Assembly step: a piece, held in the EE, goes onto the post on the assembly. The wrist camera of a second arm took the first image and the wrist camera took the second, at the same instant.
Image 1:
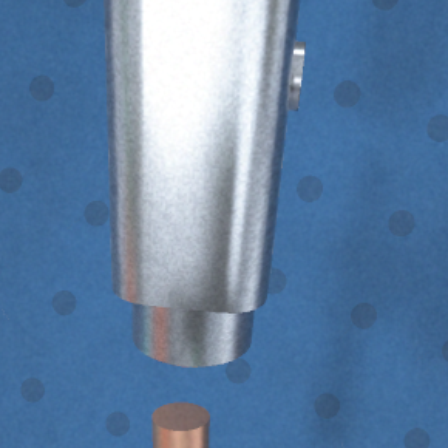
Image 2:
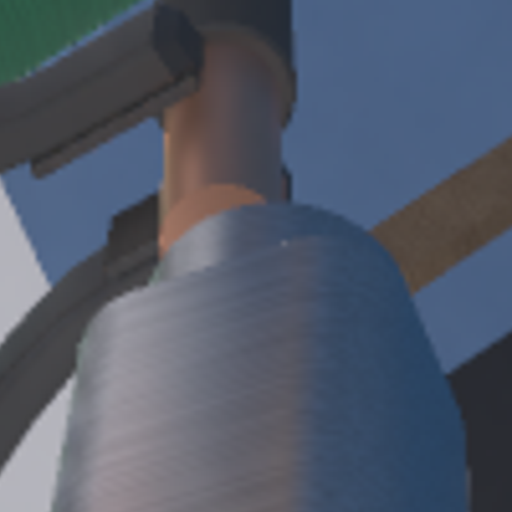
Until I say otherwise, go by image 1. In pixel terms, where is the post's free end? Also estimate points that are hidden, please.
(180,416)

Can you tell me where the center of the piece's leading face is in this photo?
(191,337)

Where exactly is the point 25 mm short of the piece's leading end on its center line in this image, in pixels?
(197,213)

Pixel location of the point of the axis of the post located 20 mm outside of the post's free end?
(180,325)

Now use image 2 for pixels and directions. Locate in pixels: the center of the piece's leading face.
(278,317)

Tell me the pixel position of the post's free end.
(222,241)

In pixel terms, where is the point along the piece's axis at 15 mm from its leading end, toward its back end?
(272,413)

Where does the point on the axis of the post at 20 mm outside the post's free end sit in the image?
(222,344)

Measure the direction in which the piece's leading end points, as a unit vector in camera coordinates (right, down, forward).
[0.04, -0.59, 0.81]

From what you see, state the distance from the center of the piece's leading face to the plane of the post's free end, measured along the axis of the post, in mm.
16

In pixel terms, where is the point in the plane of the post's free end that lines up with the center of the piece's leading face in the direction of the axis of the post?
(275,239)

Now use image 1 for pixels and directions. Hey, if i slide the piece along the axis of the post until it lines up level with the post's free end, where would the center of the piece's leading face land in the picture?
(191,405)

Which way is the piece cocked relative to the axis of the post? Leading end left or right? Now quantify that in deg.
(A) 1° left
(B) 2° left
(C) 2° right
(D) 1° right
B

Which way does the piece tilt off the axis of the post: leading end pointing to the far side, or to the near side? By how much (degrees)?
5° to the far side

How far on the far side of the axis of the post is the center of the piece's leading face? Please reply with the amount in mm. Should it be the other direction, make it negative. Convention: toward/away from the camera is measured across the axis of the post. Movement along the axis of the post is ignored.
4
